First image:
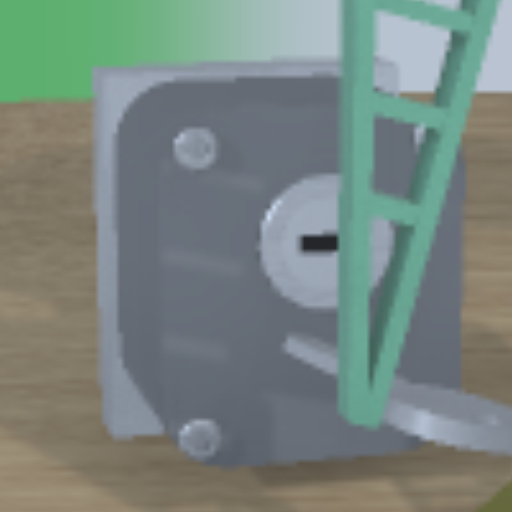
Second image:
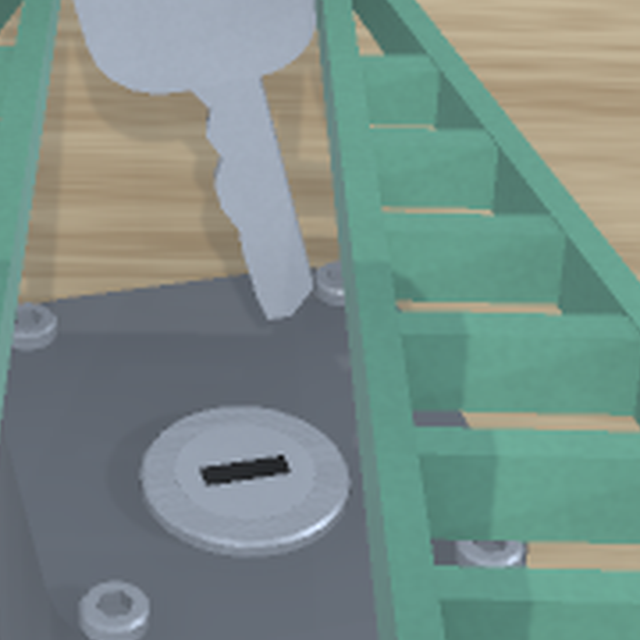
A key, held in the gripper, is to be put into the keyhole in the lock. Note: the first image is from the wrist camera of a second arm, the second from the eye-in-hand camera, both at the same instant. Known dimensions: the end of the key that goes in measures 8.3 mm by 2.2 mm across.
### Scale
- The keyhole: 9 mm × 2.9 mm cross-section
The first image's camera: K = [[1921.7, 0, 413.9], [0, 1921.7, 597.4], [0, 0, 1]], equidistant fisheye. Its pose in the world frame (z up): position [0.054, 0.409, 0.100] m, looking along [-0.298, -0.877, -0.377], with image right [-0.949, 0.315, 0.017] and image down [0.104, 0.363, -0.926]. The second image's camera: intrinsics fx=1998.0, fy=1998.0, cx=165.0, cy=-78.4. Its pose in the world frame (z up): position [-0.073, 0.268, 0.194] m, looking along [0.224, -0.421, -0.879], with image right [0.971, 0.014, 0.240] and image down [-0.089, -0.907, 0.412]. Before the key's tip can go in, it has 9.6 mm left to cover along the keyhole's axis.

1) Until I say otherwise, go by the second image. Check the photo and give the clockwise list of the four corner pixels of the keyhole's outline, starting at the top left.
[198, 468], [283, 454], [291, 473], [206, 486]

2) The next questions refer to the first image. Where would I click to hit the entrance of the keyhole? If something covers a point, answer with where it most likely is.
[327, 243]

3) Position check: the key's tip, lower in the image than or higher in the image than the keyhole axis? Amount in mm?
lower, 12.5 mm

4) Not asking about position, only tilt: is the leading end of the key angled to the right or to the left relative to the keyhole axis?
left

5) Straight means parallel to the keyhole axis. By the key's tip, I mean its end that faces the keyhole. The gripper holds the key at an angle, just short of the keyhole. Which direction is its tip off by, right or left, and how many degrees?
Left, 14 degrees

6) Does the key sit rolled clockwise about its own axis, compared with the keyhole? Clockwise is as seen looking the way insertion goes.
yes

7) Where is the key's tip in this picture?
[299, 341]

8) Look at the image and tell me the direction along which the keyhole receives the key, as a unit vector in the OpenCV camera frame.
[-0.32, -0.36, 0.88]

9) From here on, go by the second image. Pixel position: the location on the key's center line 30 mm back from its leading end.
[217, 75]

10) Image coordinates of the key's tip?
[279, 311]

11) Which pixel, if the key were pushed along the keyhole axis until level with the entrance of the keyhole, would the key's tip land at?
[276, 384]

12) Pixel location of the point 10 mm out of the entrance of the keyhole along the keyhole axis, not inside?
[248, 391]

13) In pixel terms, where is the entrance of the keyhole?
[245, 470]

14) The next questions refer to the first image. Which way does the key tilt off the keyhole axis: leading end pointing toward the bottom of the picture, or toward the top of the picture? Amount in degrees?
up, 1°

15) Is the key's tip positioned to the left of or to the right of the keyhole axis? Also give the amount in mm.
left, 7.3 mm

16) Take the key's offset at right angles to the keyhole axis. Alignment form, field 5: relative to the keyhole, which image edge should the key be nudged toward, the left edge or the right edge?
Right edge

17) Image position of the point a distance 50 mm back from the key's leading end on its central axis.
[492, 435]

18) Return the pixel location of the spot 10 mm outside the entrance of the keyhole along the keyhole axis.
[346, 256]

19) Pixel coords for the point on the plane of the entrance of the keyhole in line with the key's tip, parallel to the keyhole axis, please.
[282, 326]
